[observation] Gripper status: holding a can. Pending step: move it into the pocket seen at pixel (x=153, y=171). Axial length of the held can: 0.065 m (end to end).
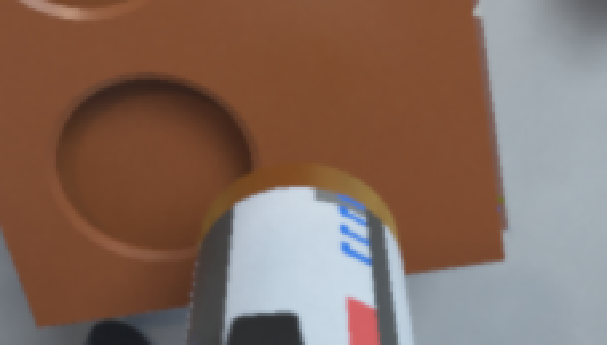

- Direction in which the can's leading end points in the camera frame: [0.04, -0.50, 0.87]
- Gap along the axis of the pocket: 28.8 mm
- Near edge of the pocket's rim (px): [162, 82]
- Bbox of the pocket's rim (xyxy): [55, 81, 252, 253]
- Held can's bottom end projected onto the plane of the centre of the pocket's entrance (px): [299, 161]
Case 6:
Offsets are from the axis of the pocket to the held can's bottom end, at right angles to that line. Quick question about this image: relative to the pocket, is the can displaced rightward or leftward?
It's displaced rightward.
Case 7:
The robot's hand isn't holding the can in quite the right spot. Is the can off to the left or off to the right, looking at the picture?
It's off to the right.
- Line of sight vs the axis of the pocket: 30.7°
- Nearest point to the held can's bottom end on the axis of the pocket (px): [132, 251]
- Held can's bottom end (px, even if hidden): [298, 241]
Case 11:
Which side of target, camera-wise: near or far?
Near.
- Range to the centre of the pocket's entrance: 22.3 cm
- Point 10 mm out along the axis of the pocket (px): [146, 196]
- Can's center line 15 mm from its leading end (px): [298, 294]
